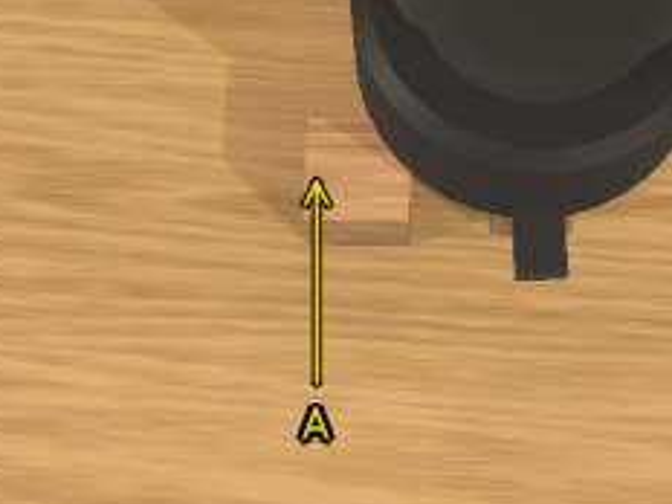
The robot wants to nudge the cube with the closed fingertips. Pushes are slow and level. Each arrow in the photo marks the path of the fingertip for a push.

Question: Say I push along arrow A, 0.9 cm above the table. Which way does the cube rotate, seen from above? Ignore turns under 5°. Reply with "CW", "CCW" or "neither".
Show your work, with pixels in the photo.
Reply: The push goes from (316, 383) to (316, 181).
In the photo, it goes mostly up.
The center of mass is at (358, 183). Projected to the push's height, it's at (359, 188).
The push's line passes left of the center of mass.
Pushing up, left of the center of mass, turns it clockwise.
Answer: CW
